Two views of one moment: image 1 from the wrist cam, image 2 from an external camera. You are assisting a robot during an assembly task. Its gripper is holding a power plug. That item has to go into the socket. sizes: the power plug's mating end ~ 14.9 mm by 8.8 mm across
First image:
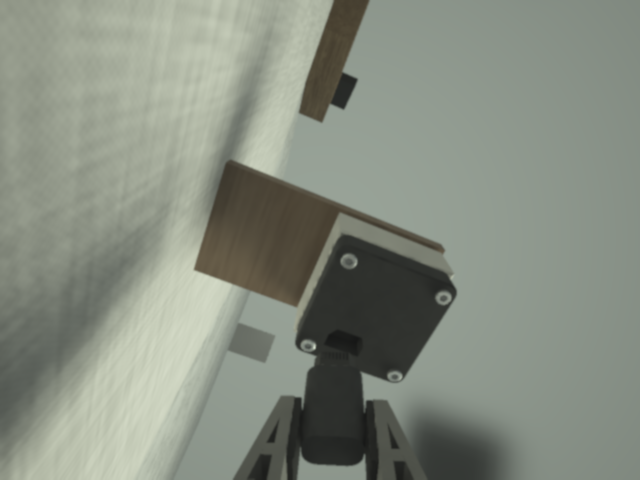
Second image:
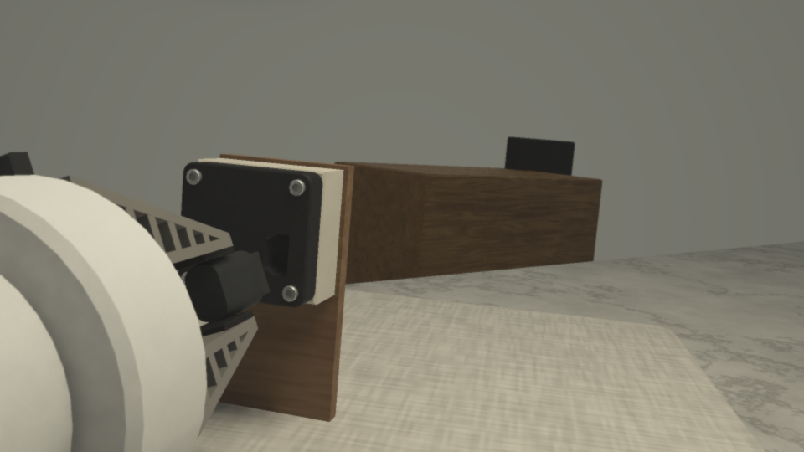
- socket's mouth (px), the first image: (345, 342)
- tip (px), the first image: (334, 361)
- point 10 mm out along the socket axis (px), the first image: (345, 358)
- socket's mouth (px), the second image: (276, 254)
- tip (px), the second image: (253, 274)
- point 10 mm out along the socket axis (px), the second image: (265, 258)
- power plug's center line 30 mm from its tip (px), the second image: (214, 290)
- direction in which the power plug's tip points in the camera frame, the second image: [0.23, -0.10, 0.97]
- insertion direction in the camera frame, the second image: [0.26, -0.09, 0.96]
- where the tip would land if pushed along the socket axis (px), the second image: (271, 268)
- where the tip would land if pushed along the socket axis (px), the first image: (334, 335)
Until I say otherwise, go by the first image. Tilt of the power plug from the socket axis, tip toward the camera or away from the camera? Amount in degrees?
toward, 1°
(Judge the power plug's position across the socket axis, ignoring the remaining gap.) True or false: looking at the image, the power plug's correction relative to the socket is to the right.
True
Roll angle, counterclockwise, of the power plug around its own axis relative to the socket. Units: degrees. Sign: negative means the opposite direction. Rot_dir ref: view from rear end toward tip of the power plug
+22
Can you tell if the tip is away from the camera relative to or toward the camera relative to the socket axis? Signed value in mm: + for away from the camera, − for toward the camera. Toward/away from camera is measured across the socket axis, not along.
-3.6
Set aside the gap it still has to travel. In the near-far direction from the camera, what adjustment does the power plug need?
Move it farther from the camera.
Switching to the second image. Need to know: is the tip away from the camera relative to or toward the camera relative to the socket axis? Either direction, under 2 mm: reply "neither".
away
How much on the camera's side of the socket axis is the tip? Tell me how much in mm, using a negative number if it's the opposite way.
-3.7
